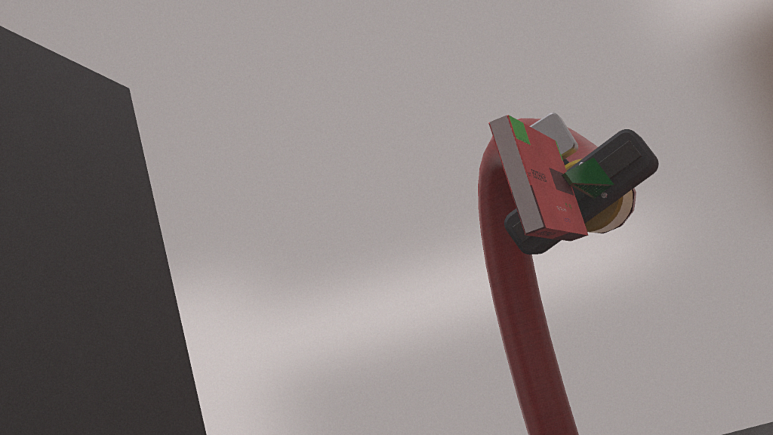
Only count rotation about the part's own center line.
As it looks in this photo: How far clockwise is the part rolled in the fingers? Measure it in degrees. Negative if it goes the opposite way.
16.8
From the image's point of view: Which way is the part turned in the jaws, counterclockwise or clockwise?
clockwise
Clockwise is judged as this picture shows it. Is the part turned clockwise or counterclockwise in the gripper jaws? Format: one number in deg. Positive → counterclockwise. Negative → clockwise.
-16.8
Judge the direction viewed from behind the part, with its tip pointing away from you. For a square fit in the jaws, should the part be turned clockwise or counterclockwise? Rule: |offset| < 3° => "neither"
clockwise
